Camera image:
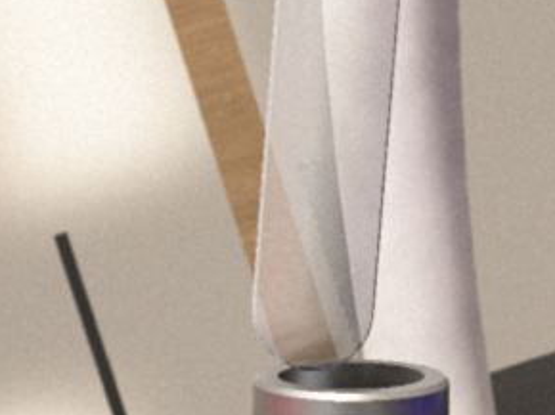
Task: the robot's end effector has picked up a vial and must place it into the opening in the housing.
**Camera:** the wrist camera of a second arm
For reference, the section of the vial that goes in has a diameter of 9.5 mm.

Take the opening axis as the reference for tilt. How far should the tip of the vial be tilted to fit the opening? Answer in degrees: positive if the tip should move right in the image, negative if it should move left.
+5°
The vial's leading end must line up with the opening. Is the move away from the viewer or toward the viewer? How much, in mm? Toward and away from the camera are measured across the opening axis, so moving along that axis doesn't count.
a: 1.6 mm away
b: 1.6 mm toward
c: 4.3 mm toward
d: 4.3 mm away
b
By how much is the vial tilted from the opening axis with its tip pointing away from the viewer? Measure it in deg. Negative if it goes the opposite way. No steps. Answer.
0
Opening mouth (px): (351, 375)
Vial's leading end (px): (308, 369)
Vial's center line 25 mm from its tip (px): (334, 48)
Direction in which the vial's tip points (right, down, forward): [-0.08, 1.00, 0.05]
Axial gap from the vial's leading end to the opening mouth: 0.2 mm
